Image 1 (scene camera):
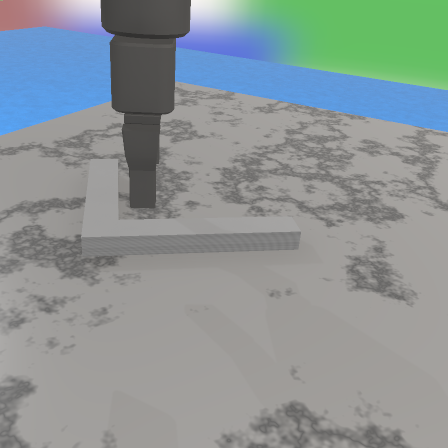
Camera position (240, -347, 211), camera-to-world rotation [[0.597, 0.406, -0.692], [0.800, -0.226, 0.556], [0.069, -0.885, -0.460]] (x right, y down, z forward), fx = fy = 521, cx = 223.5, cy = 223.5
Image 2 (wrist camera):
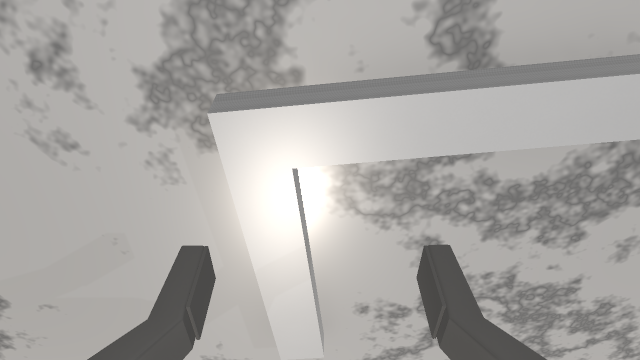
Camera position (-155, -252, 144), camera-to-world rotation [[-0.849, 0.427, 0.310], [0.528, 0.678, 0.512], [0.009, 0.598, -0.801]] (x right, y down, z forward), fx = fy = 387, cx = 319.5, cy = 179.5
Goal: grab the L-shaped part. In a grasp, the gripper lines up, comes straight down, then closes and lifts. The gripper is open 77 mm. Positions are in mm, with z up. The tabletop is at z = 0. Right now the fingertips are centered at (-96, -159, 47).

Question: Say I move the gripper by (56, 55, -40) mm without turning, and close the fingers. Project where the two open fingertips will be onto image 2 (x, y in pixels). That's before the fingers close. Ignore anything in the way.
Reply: (217, 298) and (352, 298)

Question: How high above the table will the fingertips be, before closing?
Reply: 7 mm

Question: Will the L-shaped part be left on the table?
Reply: No

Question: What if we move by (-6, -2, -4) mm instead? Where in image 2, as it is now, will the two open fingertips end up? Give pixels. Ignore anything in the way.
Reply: (222, 245) and (429, 244)

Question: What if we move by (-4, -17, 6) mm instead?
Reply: (184, 242) and (415, 241)
